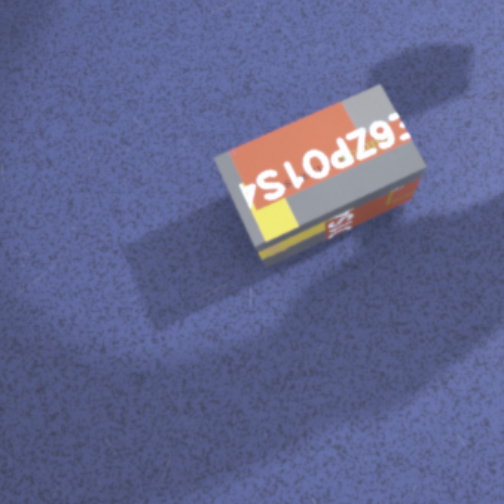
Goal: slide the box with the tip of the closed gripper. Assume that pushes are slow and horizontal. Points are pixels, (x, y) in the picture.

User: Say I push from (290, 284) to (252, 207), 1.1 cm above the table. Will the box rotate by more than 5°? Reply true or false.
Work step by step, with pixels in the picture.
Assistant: In the picture, it goes mostly up.
The center of mass is at (320, 180). Projected to the push's height, it's at (321, 189).
The push's line passes left of the center of mass.
Pushing up, left of the center of mass, turns it clockwise.
Answer: true
